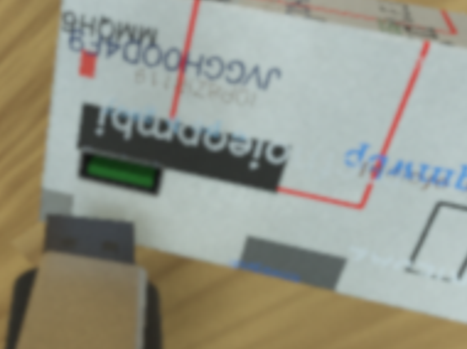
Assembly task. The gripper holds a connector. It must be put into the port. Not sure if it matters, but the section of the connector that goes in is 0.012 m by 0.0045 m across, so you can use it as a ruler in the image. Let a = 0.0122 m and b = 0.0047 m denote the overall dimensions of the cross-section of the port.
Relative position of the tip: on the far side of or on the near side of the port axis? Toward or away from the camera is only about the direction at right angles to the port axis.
Far side
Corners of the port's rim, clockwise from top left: [81, 149], [163, 167], [157, 195], [78, 177]
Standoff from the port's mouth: 13 mm

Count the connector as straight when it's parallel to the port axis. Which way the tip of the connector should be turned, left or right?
It should be turned to the right.

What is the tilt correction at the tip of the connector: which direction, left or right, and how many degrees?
Right, 13°
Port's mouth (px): [119, 172]

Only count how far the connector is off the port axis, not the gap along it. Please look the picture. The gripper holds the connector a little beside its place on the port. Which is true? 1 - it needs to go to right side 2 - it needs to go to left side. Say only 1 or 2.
1
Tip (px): [88, 228]
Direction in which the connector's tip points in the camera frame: [0.05, -0.67, 0.74]
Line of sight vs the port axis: 30°
